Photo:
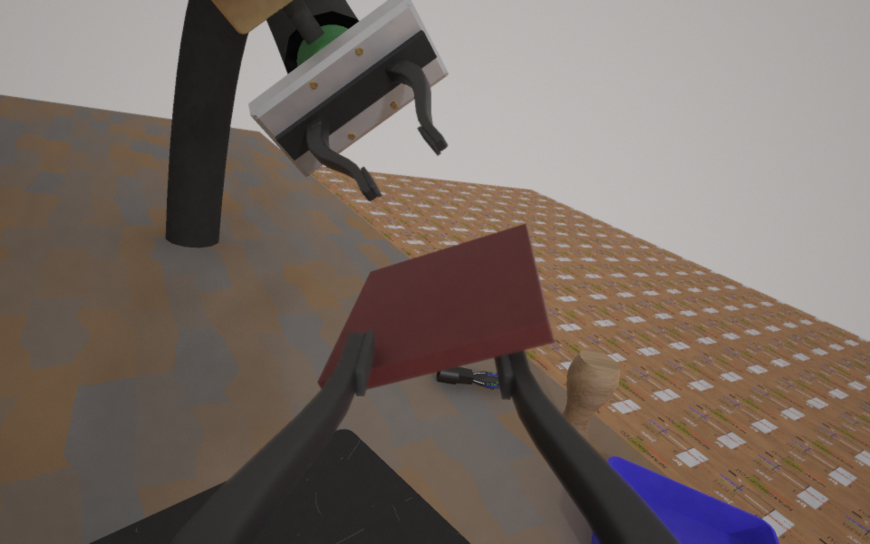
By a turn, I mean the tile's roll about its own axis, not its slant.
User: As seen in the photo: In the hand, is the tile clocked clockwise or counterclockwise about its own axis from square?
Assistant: counterclockwise
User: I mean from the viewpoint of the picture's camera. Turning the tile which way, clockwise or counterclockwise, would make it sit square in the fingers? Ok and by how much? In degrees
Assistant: 22 degrees clockwise
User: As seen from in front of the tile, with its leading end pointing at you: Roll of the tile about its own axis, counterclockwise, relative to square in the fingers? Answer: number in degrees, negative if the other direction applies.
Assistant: -22
